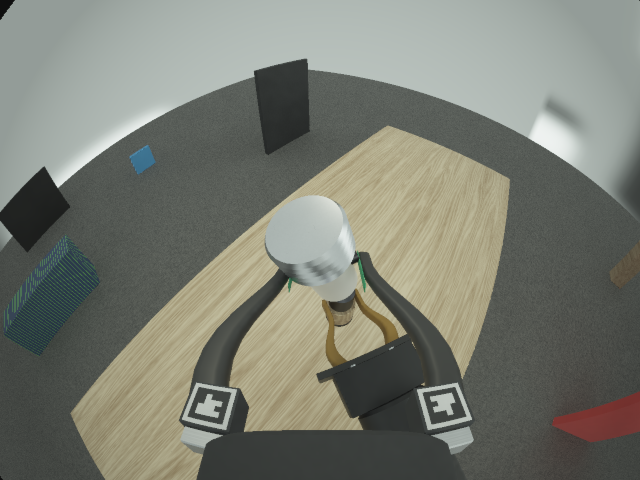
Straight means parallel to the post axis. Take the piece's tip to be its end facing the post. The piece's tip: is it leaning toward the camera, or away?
away
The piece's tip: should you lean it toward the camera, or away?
toward
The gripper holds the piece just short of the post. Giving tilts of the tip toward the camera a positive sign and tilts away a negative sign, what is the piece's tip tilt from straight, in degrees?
-8°
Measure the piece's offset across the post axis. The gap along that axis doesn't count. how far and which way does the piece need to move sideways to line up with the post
5.7 mm right
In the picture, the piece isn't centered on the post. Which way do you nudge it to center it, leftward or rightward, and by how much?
Rightward, 5.7 mm
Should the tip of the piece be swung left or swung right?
It should be swung left.
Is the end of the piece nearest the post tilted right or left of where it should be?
right
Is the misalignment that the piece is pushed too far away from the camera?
No
